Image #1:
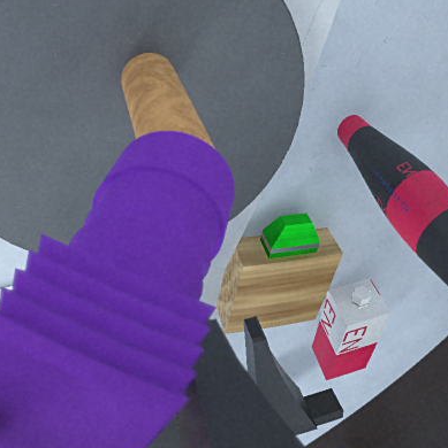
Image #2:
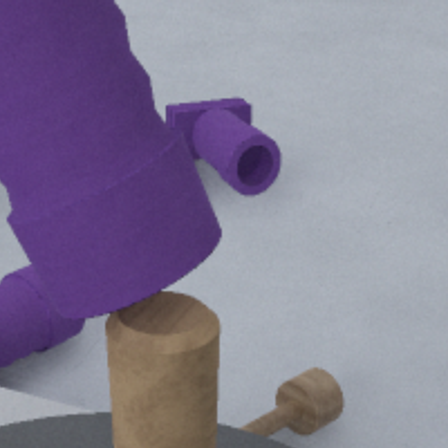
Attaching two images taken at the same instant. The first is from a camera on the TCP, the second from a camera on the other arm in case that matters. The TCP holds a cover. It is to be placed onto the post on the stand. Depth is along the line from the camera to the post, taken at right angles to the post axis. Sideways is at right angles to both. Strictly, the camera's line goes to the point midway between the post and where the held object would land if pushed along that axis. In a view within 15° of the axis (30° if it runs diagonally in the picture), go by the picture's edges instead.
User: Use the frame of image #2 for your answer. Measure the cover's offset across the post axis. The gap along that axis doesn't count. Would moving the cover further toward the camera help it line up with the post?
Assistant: Yes

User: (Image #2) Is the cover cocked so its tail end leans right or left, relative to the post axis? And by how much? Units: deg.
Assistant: Left, 24°

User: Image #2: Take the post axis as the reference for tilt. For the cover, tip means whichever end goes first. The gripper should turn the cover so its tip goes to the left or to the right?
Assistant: So the tip goes to the left.

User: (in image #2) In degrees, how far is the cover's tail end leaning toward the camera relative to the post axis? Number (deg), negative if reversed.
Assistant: -7

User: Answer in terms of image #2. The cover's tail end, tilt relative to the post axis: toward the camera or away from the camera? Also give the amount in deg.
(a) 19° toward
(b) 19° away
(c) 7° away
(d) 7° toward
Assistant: c
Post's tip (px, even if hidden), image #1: (184, 173)
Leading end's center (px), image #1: (174, 185)
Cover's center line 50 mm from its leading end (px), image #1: (87, 366)
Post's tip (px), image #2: (162, 312)
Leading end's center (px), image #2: (139, 270)
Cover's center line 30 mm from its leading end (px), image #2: (36, 57)
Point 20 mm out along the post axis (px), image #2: (160, 176)
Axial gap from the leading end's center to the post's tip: 5.7 mm
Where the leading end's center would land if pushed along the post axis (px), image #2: (140, 306)
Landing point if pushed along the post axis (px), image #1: (169, 170)

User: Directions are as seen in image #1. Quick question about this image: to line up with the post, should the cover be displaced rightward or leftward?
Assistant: It should be displaced rightward.
